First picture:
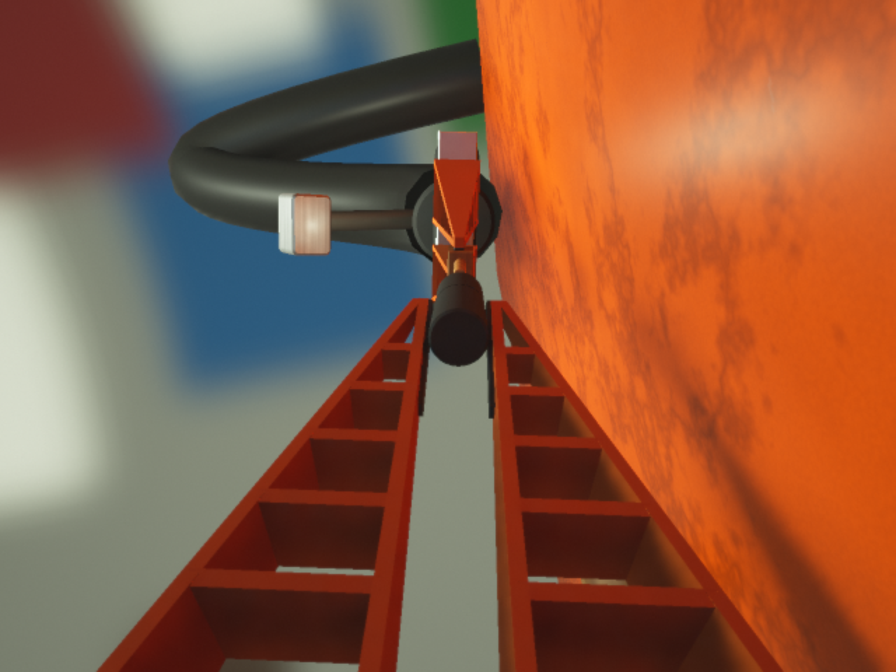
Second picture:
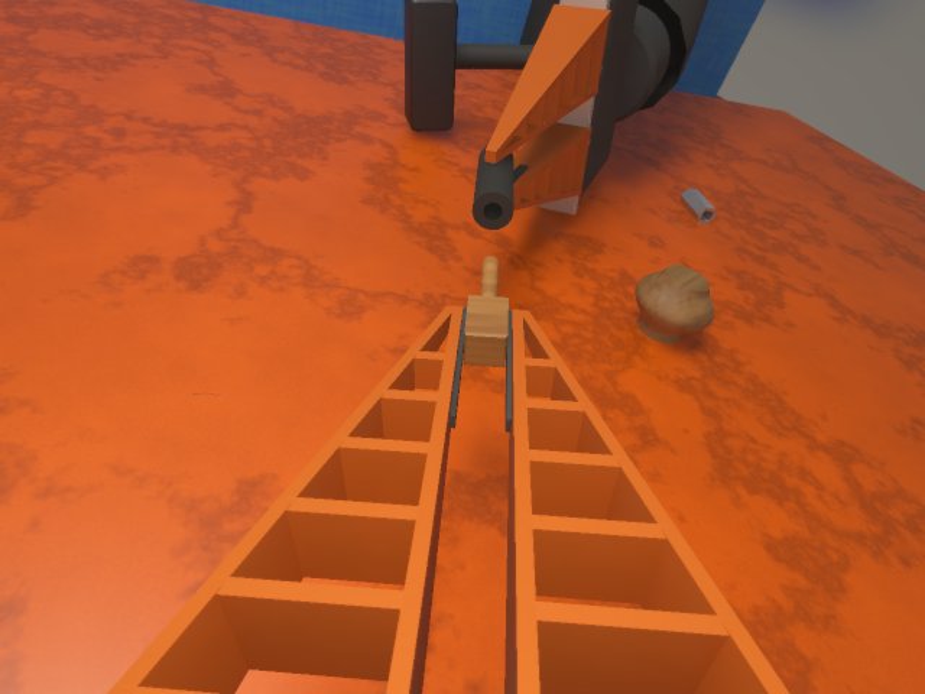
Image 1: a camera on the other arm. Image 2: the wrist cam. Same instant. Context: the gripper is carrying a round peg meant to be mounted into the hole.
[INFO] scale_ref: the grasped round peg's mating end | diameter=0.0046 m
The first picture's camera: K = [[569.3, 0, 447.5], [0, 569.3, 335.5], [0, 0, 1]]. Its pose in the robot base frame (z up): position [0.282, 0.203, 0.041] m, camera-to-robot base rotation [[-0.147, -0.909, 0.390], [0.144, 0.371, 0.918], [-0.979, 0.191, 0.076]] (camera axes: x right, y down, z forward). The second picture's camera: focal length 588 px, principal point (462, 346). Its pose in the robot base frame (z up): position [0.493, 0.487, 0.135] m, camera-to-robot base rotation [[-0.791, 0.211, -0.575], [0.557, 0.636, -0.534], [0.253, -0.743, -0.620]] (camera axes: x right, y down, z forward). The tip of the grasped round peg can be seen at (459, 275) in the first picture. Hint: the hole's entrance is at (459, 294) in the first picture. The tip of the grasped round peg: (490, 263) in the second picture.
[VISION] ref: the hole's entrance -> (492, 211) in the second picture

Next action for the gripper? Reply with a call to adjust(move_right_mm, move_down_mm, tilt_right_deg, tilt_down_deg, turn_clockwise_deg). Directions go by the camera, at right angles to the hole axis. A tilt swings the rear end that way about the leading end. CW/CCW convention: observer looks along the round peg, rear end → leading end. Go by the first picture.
adjust(0.3, -0.4, 0, 0, 0)
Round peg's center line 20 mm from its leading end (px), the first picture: (460, 265)
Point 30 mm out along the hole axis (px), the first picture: (460, 276)
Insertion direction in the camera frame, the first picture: [-0.03, 0.29, -0.96]
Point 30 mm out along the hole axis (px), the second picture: (489, 257)
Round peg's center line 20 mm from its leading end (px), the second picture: (488, 302)
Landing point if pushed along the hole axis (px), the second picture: (494, 210)
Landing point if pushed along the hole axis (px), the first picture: (458, 296)
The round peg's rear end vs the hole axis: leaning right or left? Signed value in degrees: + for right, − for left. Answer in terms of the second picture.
0
